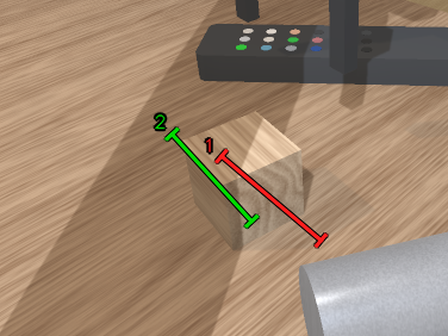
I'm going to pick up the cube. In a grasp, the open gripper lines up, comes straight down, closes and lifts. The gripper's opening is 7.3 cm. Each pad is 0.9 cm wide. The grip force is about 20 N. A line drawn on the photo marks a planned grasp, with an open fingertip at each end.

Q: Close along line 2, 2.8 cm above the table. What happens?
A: It's held firmly, and lifts cleanly.
